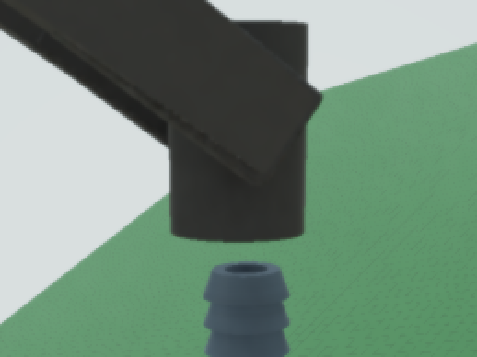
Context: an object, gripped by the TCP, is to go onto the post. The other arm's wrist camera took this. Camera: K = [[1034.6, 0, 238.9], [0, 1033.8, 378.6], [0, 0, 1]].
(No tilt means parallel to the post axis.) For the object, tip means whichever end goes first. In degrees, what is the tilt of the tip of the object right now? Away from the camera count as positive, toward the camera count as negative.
-3°

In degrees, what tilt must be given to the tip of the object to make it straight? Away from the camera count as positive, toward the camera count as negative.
+3°

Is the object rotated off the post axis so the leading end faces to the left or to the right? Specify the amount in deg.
left, 1°

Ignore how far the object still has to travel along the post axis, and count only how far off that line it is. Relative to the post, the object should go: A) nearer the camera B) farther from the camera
B

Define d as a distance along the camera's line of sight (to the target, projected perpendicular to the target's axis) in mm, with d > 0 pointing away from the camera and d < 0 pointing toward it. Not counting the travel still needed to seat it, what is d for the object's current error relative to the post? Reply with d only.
-17.9

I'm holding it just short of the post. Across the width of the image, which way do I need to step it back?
To the right.

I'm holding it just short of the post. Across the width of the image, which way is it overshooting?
To the left.
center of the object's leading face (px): [237, 232]
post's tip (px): [245, 268]
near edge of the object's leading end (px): [237, 243]
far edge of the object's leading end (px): [237, 223]
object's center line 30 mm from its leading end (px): [237, 42]
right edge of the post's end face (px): [280, 268]
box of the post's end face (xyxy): [211, 261, 280, 276]
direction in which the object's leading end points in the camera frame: [0.00, 0.96, 0.28]

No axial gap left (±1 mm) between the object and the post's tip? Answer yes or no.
no
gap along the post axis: 10.1 mm
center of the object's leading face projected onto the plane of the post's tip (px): [238, 292]
